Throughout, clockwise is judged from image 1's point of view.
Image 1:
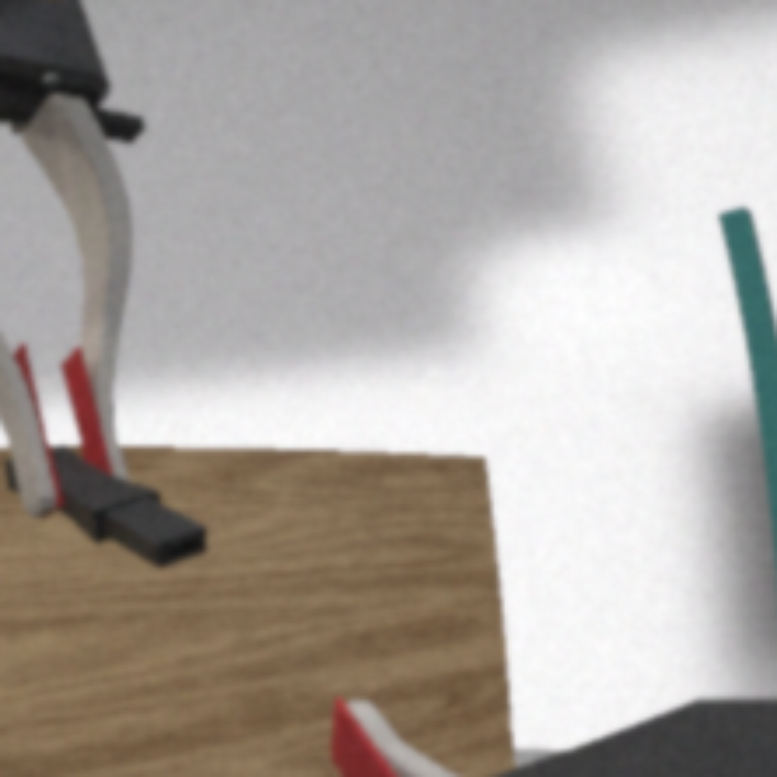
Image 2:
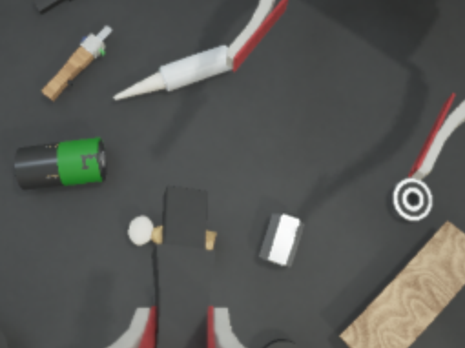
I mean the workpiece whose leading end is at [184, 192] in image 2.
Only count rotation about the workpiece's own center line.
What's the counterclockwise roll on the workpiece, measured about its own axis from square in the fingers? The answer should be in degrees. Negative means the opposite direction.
+14.7

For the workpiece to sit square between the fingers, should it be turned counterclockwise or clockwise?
clockwise
